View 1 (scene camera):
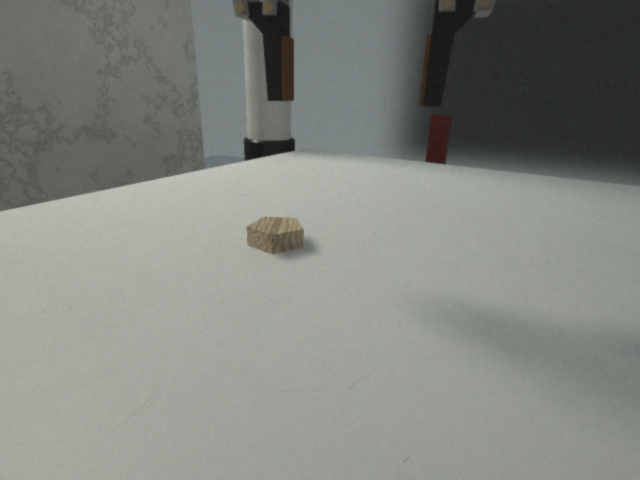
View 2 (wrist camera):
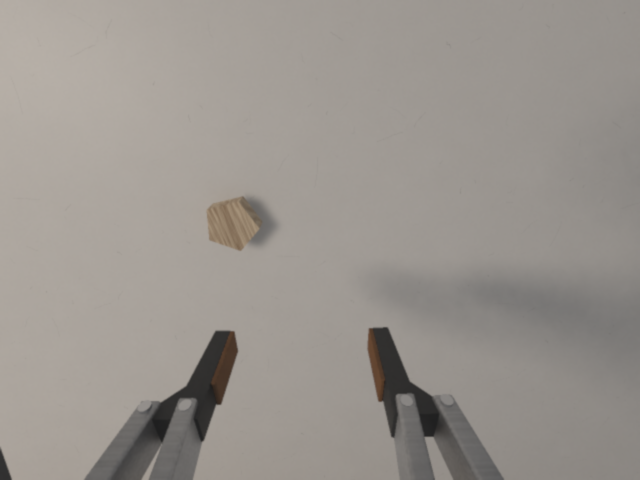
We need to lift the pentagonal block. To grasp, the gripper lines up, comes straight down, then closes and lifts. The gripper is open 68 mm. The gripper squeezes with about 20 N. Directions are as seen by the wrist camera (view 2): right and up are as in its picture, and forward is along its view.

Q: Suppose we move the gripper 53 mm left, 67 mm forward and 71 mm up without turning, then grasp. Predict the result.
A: It's held firmly, and lifts cleanly.
